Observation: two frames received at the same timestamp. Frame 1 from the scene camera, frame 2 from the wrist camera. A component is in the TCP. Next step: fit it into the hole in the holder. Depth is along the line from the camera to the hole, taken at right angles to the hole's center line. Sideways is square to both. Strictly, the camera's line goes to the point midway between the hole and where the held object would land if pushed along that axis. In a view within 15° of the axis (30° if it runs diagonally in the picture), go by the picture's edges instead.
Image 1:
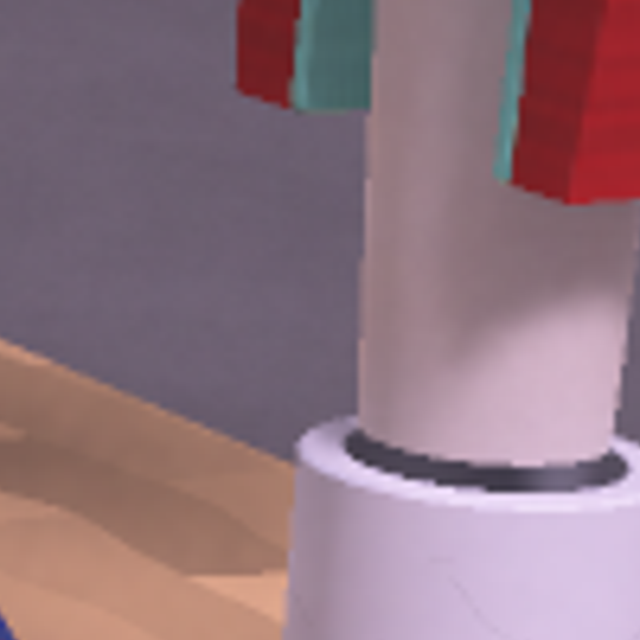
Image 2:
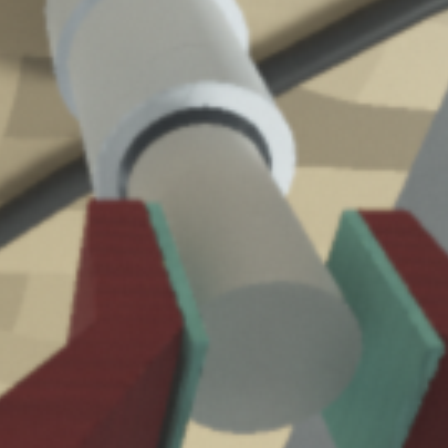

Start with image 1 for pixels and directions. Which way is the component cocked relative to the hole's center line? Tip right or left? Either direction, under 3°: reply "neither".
neither

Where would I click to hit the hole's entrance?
[486, 456]

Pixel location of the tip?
[483, 433]

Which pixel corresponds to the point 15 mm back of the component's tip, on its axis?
[503, 212]

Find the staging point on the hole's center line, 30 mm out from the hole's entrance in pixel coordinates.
[524, 10]

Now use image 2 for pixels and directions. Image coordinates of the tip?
[196, 185]

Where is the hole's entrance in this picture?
[194, 176]

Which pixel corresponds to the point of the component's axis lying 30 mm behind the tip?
[254, 345]

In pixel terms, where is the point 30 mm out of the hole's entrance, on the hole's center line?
[252, 332]

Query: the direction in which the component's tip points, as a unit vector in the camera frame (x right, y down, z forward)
[-0.02, -0.59, 0.81]

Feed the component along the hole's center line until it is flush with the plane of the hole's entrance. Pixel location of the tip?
[193, 179]

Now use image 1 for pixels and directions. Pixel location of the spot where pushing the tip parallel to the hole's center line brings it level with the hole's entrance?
[481, 456]
